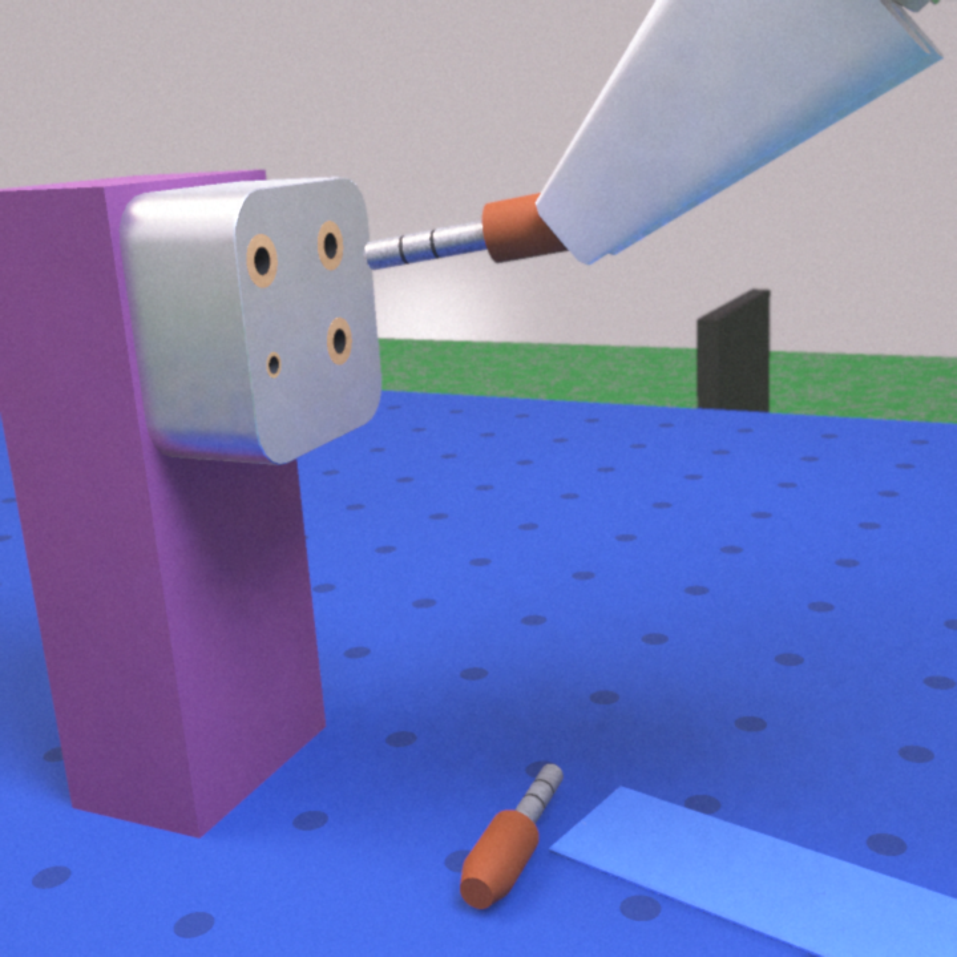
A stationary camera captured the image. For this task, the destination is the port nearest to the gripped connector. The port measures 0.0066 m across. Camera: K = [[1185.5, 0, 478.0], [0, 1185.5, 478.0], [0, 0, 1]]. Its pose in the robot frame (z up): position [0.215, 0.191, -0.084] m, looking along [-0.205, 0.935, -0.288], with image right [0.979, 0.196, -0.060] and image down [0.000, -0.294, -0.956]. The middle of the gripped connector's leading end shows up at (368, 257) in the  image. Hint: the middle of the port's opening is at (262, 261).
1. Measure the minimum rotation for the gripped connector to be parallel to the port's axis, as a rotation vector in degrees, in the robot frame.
[2, 8, -6]
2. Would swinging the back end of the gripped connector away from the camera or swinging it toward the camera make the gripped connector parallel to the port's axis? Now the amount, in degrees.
Toward, 5.3°
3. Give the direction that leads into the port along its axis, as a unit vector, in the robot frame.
[-0.97, 0.23, 0.00]
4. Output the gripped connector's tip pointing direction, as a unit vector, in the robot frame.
[-0.98, 0.12, -0.14]
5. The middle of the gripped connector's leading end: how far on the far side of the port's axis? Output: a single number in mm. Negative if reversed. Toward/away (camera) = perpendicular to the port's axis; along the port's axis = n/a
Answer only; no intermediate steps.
5
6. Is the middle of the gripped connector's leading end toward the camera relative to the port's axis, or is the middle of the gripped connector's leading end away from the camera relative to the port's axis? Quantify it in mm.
Away, 5 mm
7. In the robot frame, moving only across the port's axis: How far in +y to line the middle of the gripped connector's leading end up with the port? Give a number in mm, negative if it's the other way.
-5
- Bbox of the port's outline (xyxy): [253, 246, 270, 275]
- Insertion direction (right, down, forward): [-0.91, -0.07, 0.41]
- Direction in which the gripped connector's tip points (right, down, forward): [-0.93, 0.10, 0.35]
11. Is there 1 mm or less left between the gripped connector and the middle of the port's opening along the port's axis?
No
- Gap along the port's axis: 25 mm
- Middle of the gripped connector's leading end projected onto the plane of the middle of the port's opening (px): (274, 258)
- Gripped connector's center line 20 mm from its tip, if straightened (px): (448, 256)
